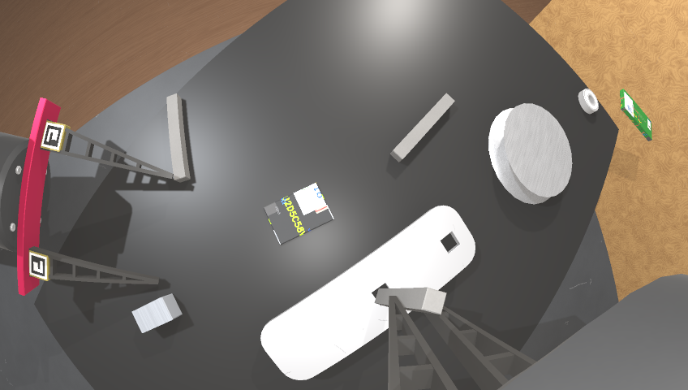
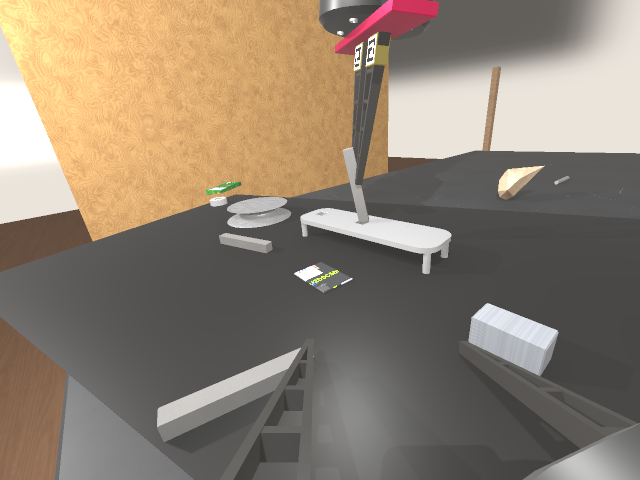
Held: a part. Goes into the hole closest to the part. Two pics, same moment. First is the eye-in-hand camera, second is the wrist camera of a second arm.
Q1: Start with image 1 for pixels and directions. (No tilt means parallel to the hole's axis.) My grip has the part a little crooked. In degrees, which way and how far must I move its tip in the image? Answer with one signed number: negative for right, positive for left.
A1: -5°
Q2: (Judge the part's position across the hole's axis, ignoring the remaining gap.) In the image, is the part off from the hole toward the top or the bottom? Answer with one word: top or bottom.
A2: bottom
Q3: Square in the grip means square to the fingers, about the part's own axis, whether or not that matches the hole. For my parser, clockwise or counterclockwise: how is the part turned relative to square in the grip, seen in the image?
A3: clockwise
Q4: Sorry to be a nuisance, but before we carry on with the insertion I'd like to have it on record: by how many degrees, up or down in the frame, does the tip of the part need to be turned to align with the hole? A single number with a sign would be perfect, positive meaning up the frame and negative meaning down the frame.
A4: +9°
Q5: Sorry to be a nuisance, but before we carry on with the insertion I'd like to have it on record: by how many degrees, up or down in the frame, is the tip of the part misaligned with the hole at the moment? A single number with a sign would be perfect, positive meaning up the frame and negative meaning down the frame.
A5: -9°
